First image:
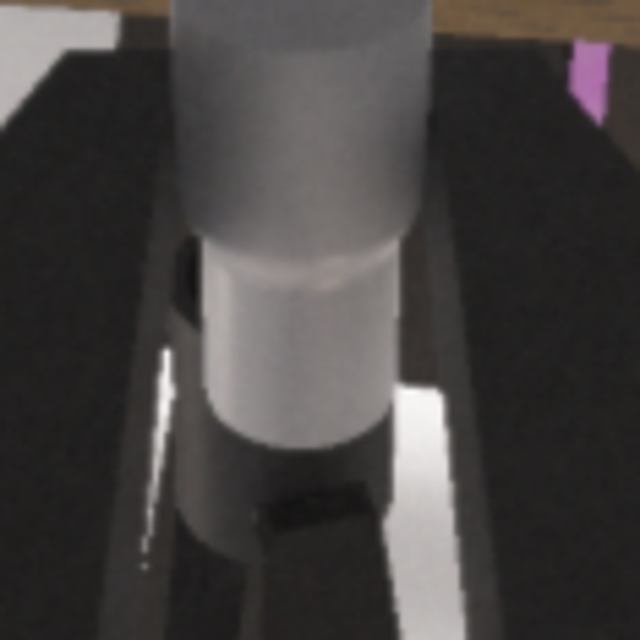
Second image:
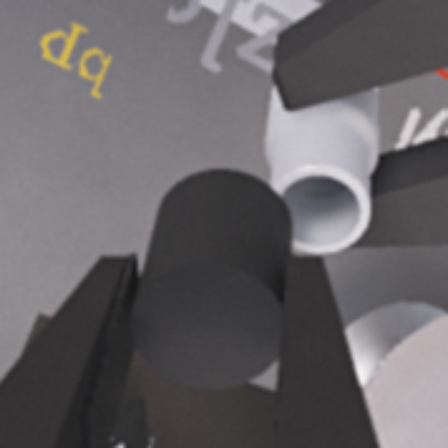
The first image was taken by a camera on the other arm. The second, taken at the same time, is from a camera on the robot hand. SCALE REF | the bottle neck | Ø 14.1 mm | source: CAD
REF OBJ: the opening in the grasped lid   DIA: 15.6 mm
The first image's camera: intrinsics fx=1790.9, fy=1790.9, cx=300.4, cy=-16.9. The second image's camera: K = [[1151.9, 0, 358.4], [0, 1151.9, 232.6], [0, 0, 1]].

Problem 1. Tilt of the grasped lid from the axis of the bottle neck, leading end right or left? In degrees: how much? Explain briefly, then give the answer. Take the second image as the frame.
Leading end at [224, 227]
20 mm back along its center line: [211, 312]
If it were straight, that would be at [209, 312]
The difference has a component of 1.8 px right
At about 8.13 px/mm, that's 1.8 / 8.13 = 0.2 mm
Its back end leans asin(0.2 / 20) = 1° that way, so its leading end points left
=> 1° left
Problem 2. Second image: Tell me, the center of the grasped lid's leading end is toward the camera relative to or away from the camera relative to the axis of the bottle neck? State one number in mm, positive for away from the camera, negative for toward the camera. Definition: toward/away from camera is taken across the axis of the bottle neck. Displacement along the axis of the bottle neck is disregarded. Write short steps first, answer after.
The second image: leading end at [224, 227], bottle neck at [318, 211]
The first image: leading end at [283, 273], bottle neck at [300, 383]
Let g be the gap along the axis, d the offset away from the second image's camera, and s the offset to the right in the second image
s ≈ -12.6 mm
In the second image it looks 2.9 mm out along the axis: 0.52 g + 0.85 d + 0.07 s = 2.9
In the first image it looks -8.7 mm out along the axis: 0.74 g - 0.28 d + 0.61 s = -8.7
Solving: g = 0.3 mm, d = 4.3 mm
=> 4.3
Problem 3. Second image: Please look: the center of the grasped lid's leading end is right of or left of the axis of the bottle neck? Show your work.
Leading end at [224, 227], bottle neck at [318, 211]
Gap along the axis ≈ 0.3 mm
Pushed straight on, it lands at [225, 226]
Its miss has a component of 91.5 px left
Scale that way ≈ 7.26 px/mm
Offset = 91.5 / 7.26 = 12.6 mm
=> Left
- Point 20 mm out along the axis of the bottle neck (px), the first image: [300, 573]
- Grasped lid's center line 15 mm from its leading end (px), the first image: [284, 413]
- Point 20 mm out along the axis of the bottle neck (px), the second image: [314, 295]
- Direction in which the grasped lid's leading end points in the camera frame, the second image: [-0.01, -0.53, 0.85]
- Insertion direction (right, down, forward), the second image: [0.00, -0.53, 0.85]
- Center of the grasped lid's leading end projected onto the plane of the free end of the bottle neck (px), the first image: [283, 270]
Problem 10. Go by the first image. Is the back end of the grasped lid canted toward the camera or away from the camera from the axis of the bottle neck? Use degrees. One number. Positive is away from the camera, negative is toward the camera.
-1
